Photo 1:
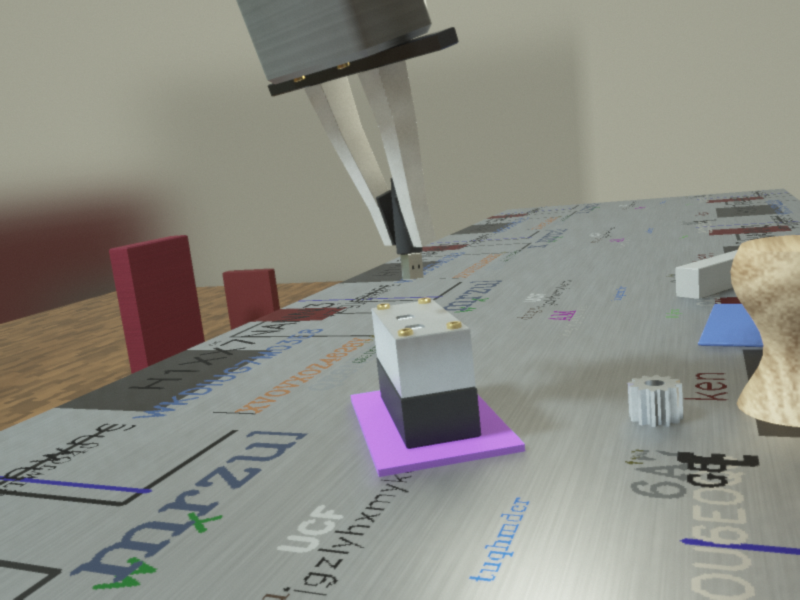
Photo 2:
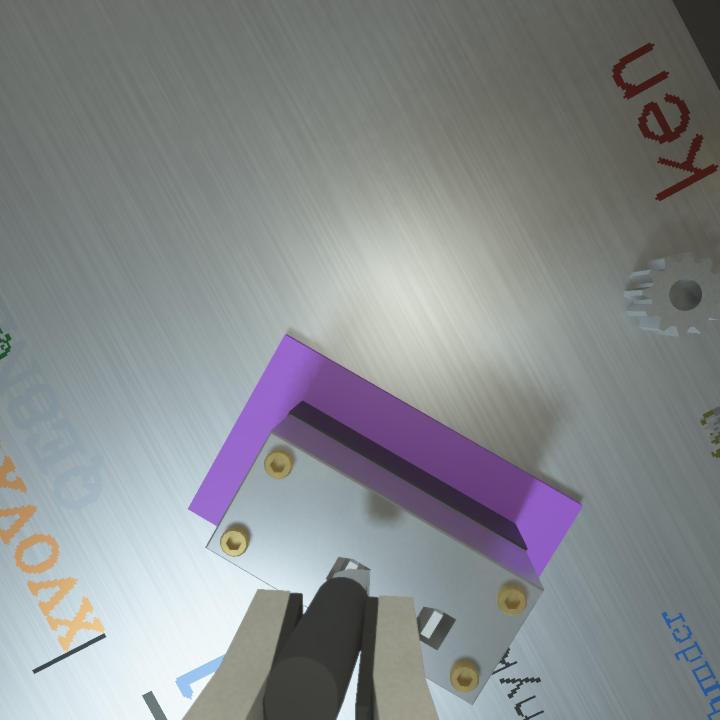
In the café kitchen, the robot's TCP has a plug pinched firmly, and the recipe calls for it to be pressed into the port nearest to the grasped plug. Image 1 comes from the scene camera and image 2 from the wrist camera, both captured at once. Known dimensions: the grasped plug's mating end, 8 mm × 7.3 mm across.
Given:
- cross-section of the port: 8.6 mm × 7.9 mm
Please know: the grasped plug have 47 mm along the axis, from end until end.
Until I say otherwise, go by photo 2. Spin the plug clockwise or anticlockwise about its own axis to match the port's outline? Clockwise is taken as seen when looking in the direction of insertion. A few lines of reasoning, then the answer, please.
Across its tip, its midline runs from (334, 586) to (369, 589)
Matched to the port, that would run from (336, 578) to (367, 597)
So it's rolled about 28° anticlockwise
Final answer: clockwise
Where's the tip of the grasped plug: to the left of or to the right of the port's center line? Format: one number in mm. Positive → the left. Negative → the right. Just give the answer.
-1.6
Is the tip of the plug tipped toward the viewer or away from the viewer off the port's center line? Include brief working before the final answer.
Tip at (352, 588)
30 mm back along its center line: (324, 648)
If it were straight, that would be at (336, 663)
The difference has a component of 11.1 px toward the viewer
At about 5.97 px/mm, that's 11.1 / 5.97 = 1.9 mm
Its tail end leans asin(1.9 / 30) = 4° that way, so its tip points away from the viewer
Final answer: away
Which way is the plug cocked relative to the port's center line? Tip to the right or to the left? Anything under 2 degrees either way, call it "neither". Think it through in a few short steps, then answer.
Tip at (352, 588)
30 mm back along its center line: (324, 648)
If it were straight, that would be at (336, 663)
The difference has a component of 14.6 px to the left
At about 6.21 px/mm, that's 14.6 / 6.21 = 2.4 mm
Its tail end leans asin(2.4 / 30) = 5° that way, so its tip points to the right
Final answer: right
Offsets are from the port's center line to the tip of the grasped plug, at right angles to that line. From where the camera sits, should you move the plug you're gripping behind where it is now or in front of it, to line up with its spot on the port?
Behind
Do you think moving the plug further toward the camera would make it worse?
Yes
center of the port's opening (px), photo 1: (404, 316)
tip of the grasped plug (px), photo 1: (412, 279)
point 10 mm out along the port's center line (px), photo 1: (402, 295)
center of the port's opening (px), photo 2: (346, 576)
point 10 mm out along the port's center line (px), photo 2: (342, 594)
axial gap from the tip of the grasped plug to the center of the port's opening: 17.2 mm
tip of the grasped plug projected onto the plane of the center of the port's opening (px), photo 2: (358, 557)
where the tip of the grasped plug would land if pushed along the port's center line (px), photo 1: (415, 315)
